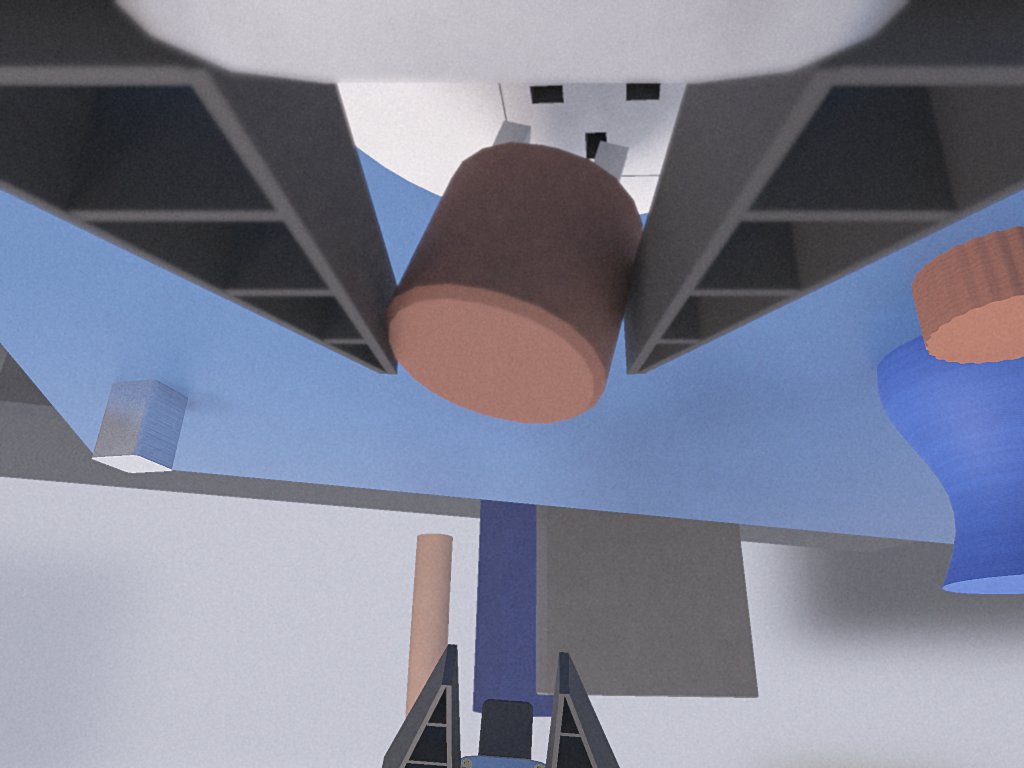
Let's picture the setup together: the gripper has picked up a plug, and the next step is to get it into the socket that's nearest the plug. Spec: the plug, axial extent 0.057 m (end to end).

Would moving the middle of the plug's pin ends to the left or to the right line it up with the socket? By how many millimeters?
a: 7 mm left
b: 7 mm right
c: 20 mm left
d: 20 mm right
b

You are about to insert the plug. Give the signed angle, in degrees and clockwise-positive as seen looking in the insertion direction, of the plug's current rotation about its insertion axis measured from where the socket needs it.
+8.0°

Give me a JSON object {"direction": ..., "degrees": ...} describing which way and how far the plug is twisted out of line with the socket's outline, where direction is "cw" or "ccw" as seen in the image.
{"direction": "cw", "degrees": 8.0}

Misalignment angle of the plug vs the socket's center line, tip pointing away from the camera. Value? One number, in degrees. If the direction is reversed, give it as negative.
+9.2

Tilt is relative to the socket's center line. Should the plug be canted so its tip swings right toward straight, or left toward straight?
Left

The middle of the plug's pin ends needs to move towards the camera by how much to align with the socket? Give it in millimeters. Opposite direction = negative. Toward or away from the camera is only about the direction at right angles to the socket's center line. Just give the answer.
-1

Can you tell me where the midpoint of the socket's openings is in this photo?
[595, 123]

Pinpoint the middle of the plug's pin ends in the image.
[561, 173]

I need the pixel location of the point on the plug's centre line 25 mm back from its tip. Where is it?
[533, 249]

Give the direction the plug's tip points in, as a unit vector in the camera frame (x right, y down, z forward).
[0.28, -0.81, 0.51]

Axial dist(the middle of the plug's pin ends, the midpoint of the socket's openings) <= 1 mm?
no

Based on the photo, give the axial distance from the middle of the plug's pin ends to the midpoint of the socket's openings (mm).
16
